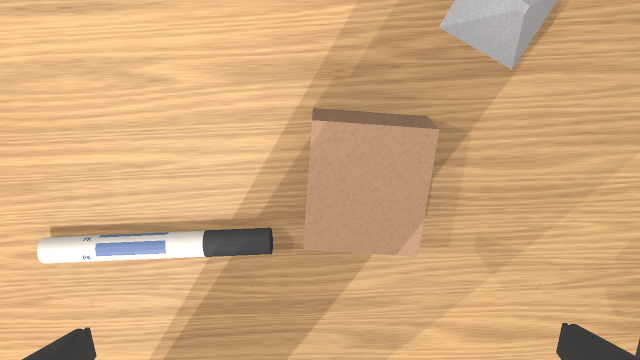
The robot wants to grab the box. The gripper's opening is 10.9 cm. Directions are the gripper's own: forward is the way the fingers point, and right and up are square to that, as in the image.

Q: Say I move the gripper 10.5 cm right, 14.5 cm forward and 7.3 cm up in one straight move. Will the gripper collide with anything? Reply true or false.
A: false
